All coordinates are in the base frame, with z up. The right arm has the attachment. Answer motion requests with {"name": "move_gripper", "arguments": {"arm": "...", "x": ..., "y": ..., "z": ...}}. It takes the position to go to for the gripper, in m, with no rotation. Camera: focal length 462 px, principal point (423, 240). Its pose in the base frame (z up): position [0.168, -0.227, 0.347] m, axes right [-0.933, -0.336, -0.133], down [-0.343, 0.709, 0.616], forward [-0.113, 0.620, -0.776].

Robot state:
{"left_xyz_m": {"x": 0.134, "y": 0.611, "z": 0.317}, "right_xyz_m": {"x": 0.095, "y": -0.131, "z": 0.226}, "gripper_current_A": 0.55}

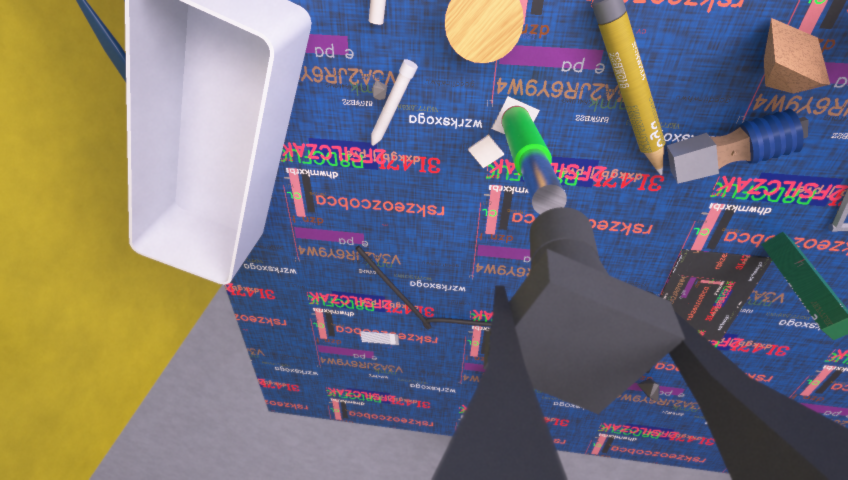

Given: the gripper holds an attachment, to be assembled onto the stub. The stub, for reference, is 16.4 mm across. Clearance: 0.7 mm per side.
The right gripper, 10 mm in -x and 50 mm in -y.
{"name": "move_gripper", "arguments": {"arm": "right", "x": 0.085, "y": -0.181, "z": 0.226}}
